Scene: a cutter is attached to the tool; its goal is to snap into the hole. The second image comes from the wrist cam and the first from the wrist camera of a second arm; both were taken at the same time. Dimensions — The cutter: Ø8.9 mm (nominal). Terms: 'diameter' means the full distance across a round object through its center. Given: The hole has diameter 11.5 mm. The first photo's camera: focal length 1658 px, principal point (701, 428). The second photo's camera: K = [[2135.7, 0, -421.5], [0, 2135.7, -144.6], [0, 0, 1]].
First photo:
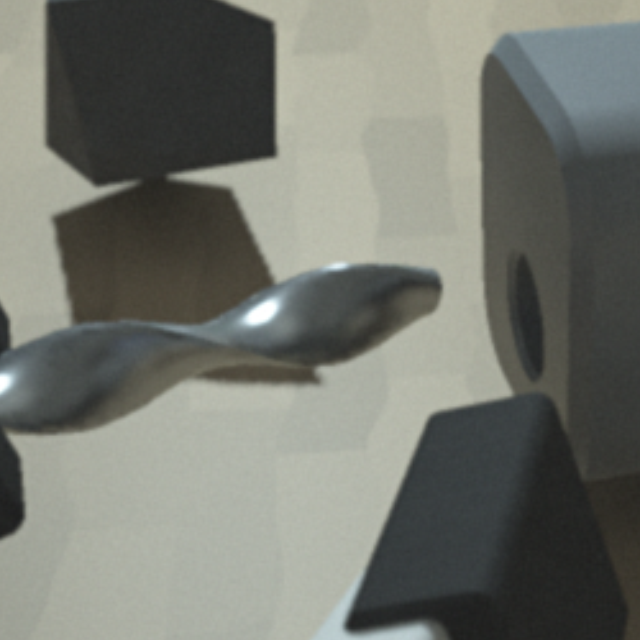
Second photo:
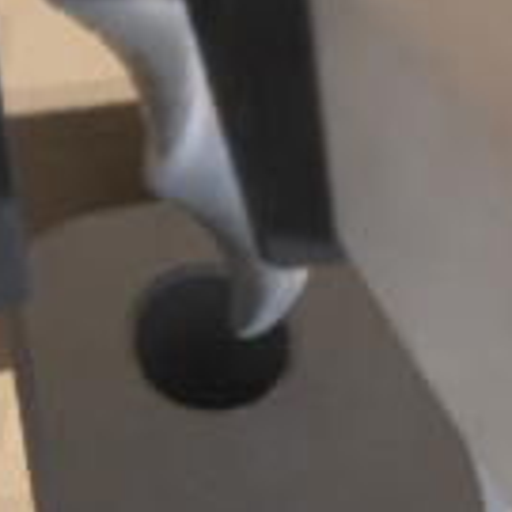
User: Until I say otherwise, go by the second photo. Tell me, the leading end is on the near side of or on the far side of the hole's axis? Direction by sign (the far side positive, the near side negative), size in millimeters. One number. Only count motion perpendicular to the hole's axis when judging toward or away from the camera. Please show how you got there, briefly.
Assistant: The second photo: leading end at (270, 287), hole at (210, 337)
The first photo: leading end at (427, 291), hole at (524, 315)
Let g be the gap along the axis, d the offset away from the second photo's camera, and s the offset to the right in the second photo
s ≈ 4.6 mm
In the second photo it looks 3.2 mm out along the axis: 0.49 g + 0.87 d - 0.02 s = 3.2
In the first photo it looks 8.6 mm out along the axis: 0.97 g + 0.15 d + 0.18 s = 8.6
Solving: g = 8.1 mm, d = -0.8 mm
So: -0.8
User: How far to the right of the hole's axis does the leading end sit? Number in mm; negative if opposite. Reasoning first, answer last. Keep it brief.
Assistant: Leading end at (270, 287), hole at (210, 337)
Gap along the axis ≈ 8.1 mm
Pushed straight in, it lands at (274, 343)
Its miss has a component of 63.3 px right
Scale that way ≈ 13.89 px/mm
Offset = 63.3 / 13.89 = 4.6 mm
So: 4.6
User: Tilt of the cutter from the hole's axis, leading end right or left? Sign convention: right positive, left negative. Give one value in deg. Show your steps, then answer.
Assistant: Leading end at (270, 287)
30 mm back along its center line: (156, 59)
If it were straight, that would be at (251, 38)
The difference has a component of 97.3 px left
At about 16.64 px/mm, that's 97.3 / 16.64 = 5.8 mm
Its rear end leans asin(5.8 / 30) = 11° that way, so its leading end points right
So: 11
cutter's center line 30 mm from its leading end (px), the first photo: (103, 373)
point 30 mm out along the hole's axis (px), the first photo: (194, 362)
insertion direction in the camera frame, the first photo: [0.93, -0.16, 0.32]
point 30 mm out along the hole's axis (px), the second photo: (183, 108)
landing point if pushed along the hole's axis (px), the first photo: (512, 280)
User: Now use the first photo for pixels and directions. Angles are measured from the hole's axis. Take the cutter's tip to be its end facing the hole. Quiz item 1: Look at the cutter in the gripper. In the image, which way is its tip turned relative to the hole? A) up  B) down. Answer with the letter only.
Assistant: A
